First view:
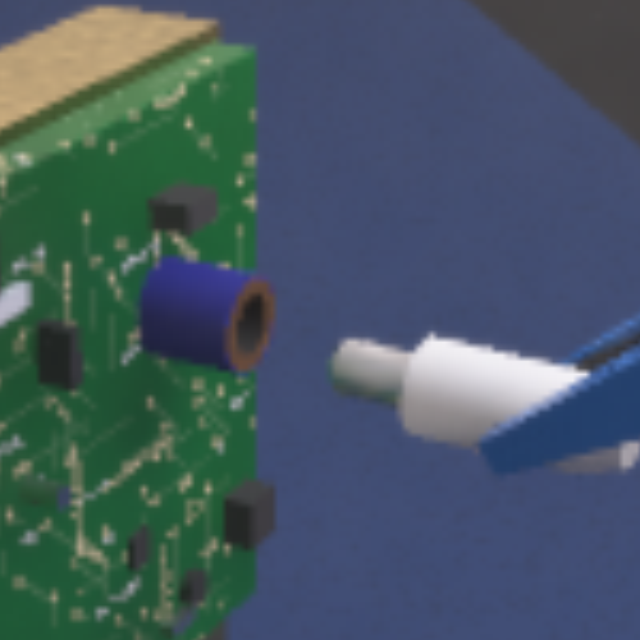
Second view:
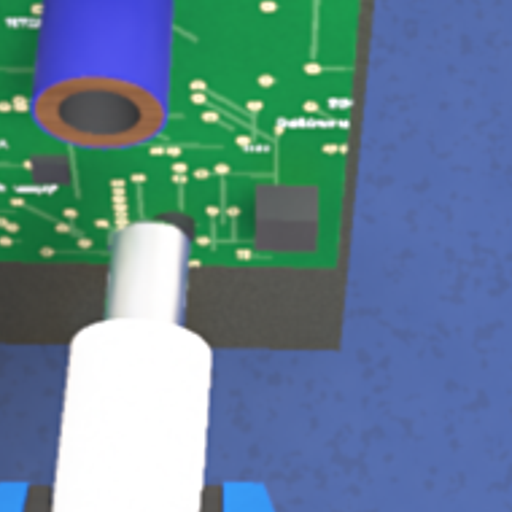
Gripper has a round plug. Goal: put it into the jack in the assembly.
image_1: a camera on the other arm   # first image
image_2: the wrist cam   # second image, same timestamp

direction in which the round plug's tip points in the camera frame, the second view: [0.05, -0.80, 0.59]
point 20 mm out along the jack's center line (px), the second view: (85, 277)
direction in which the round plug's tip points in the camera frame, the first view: [-0.88, -0.23, 0.41]
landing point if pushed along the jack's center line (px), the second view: (157, 145)
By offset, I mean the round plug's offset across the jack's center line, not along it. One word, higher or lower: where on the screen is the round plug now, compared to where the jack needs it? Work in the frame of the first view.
lower
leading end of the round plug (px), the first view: (337, 365)
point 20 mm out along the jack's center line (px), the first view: (375, 351)
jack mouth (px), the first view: (251, 324)
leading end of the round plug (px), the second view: (152, 232)
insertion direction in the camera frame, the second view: [0.02, -0.81, 0.59]
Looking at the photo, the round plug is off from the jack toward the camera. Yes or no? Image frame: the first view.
No
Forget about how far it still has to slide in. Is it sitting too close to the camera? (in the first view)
No
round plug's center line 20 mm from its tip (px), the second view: (136, 406)
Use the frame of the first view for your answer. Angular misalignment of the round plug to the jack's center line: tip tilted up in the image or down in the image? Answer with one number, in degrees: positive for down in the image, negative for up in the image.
-1
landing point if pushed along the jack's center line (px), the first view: (271, 350)
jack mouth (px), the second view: (99, 112)
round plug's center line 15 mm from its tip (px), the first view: (429, 387)
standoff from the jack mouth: 11.0 mm
